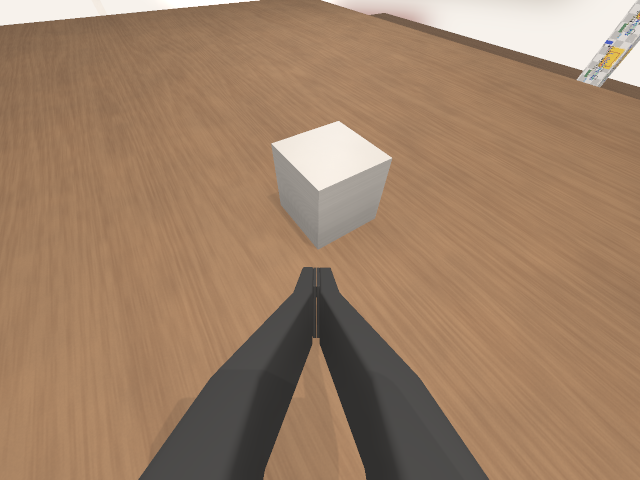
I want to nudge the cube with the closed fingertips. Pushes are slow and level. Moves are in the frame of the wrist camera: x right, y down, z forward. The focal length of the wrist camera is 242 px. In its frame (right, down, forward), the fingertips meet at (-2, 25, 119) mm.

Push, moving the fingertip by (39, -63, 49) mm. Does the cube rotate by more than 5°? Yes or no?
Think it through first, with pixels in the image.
The push goes from (316, 290) to (373, 184).
In the image, it goes mostly up.
The center of mass is at (328, 184). Projected to the push's height, it's at (328, 178).
The push's line passes right of the center of mass.
Pushing up, right of the center of mass, turns it counterclockwise.
Answer: Yes
